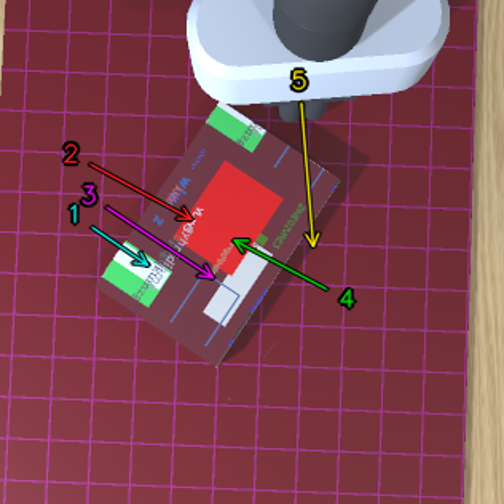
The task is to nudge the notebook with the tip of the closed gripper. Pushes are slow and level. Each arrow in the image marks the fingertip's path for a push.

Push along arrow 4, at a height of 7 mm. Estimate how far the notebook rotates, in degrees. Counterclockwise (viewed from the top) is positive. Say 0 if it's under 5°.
0
